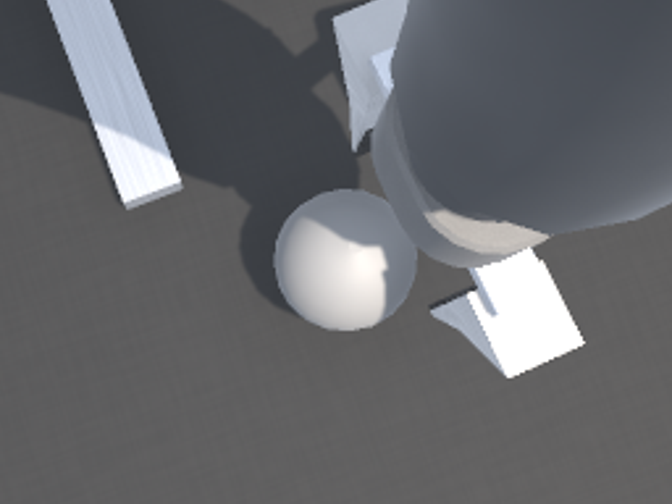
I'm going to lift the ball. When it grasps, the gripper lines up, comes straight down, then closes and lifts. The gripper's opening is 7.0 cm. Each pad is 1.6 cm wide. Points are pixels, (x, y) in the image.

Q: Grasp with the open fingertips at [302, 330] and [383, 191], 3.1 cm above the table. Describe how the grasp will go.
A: It's held firmly, and lifts cleanly.
